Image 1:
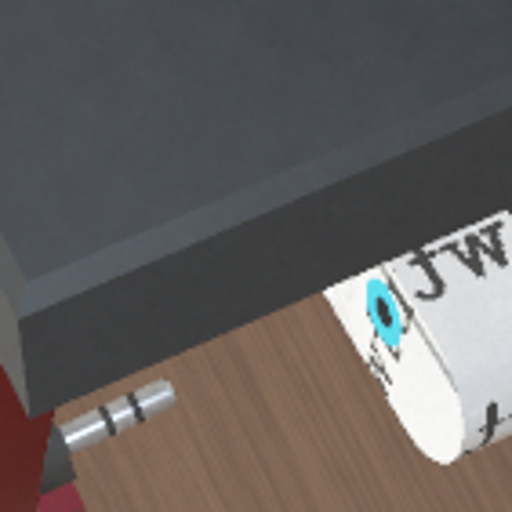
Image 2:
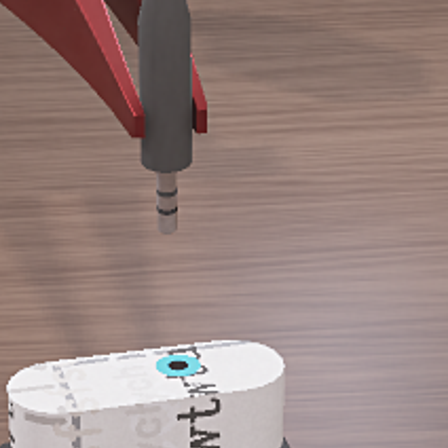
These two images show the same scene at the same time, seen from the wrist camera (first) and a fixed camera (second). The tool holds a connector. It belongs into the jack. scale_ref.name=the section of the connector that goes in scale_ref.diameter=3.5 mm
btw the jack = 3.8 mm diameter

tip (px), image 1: [171, 390]
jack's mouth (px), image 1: [383, 312]
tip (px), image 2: [167, 231]
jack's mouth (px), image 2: [178, 365]
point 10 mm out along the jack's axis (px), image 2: [177, 316]
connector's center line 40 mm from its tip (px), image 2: [164, 22]
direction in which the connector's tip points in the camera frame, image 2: [0.00, 0.83, 0.55]
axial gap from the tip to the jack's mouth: 27 mm
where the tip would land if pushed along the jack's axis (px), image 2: [169, 365]
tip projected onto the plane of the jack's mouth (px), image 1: [378, 299]
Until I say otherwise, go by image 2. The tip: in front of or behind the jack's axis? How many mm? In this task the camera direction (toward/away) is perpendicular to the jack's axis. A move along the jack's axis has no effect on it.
0 mm
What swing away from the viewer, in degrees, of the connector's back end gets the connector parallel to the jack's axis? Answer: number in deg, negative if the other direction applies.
5
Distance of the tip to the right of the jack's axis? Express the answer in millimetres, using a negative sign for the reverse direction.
-2
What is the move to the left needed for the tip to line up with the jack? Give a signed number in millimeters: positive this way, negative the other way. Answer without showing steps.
-2
